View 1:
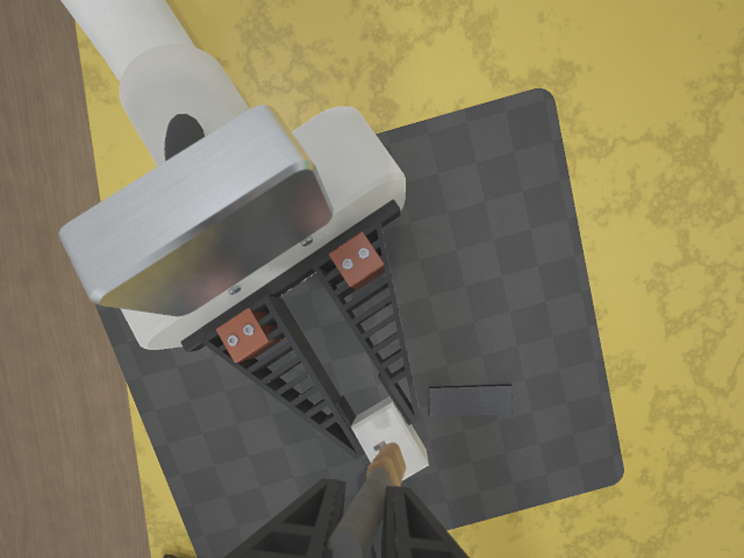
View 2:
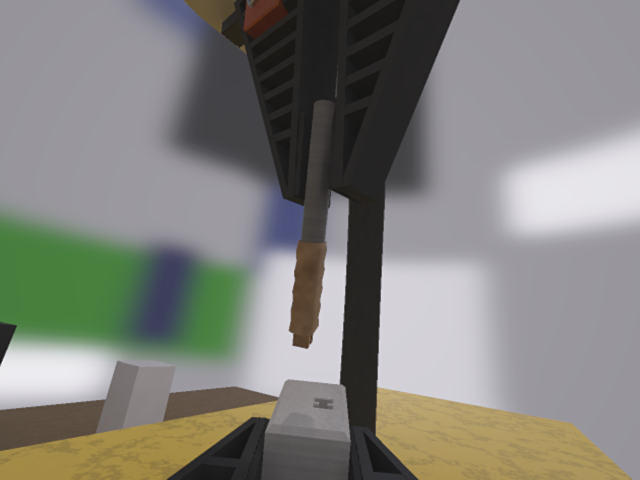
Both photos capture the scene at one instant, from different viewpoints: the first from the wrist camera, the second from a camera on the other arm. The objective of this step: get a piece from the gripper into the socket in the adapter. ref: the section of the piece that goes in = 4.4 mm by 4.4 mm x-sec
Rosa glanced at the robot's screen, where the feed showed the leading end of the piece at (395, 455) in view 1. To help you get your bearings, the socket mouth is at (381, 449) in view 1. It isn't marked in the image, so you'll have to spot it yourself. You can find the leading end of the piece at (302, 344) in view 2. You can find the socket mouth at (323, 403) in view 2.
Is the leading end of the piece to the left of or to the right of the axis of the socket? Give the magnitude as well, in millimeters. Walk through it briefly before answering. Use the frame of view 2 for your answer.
Leading end at (302, 344), socket at (323, 403)
Gap along the axis ≈ 15.1 mm
Pushed straight in, it lands at (297, 401)
Its miss has a component of 25.5 px to the left
Scale that way ≈ 3.74 px/mm
Offset = 25.5 / 3.74 = 6.8 mm
Answer: 6.8 mm left
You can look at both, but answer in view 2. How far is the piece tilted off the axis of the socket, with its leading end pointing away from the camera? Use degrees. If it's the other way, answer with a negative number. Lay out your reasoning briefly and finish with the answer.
If it were straight, the piece would be seen about 73° from end-on
It's seen about 64° from end-on
Its back end leans 73 - 64 = 9° nearer to the camera, so its leading end points further from the camera
Answer: 9
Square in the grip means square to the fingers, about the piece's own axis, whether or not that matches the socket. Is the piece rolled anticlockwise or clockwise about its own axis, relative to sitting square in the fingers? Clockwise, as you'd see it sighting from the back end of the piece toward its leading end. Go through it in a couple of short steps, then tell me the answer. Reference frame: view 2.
Across its leading end, its midline runs from (294, 342) to (310, 345)
Square in the fingers, that would run from (296, 341) to (308, 347)
So it's rolled about 25° anticlockwise
Answer: anticlockwise
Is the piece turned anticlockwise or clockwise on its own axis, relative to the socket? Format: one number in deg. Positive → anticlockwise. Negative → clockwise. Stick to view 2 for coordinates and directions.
-11
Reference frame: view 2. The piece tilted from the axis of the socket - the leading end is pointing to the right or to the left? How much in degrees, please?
2 degrees left
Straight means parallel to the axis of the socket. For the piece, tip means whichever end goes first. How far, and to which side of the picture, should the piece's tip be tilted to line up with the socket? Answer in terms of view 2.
2° to the right
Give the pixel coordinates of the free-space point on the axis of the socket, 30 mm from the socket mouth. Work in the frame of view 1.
(374, 488)
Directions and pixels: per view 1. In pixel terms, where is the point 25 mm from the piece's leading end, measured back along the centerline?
(382, 480)
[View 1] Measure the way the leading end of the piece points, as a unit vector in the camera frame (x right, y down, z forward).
[0.21, 0.22, 0.95]
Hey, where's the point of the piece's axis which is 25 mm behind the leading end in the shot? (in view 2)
(311, 252)
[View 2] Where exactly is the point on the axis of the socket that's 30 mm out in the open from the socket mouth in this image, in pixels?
(332, 290)
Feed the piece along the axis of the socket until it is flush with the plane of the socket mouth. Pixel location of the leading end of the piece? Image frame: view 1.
(396, 440)
